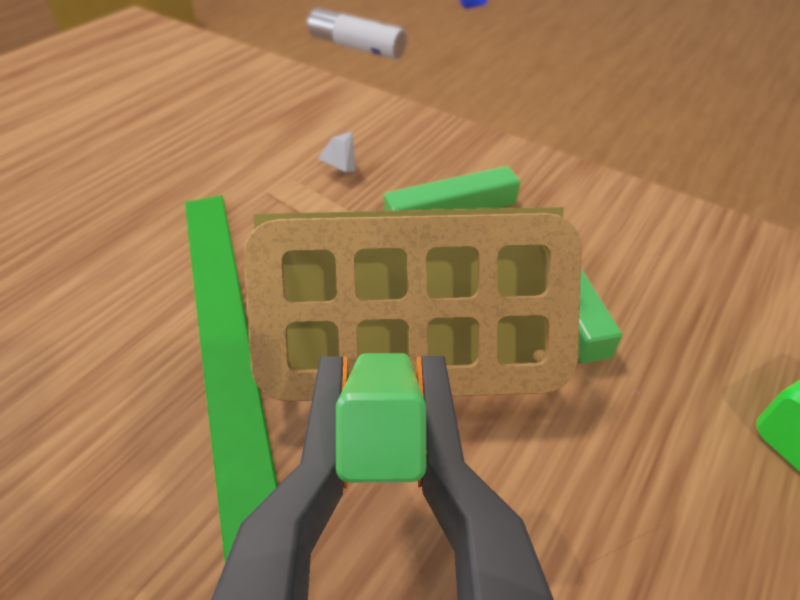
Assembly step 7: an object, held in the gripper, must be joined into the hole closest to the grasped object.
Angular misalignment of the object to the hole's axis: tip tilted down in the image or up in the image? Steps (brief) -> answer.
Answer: Tip at [383, 379]
50 mm back along its center line: [381, 423]
If it were straight, that would be at [384, 466]
The difference has a component of 41.6 px up in the image
At about 5.43 px/mm, that's 41.6 / 5.43 = 7.7 mm
Its tail end leans asin(7.7 / 50) = 9° that way, so its tip points down in the image
Answer: Down
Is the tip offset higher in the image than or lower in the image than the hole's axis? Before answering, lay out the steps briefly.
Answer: Tip at [383, 379], hole at [383, 344]
Gap along the axis ≈ 22.7 mm
Pushed straight in, it lands at [383, 356]
Its miss has a component of 12.1 px down in the image
Scale that way ≈ 3.23 px/mm
Offset = 12.1 / 3.23 = 3.7 mm
Answer: Lower
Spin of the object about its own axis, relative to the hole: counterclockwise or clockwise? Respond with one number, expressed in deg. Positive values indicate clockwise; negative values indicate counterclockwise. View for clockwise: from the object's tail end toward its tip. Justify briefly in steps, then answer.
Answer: Across its tip, its midline runs from [360, 379] to [407, 379]
Matched to the hole, that would run from [360, 380] to [407, 379]
So it's rolled about 1° clockwise
Answer: 1
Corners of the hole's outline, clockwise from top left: [356, 319], [408, 318], [409, 369], [357, 371]
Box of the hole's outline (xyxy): [356, 318, 409, 371]
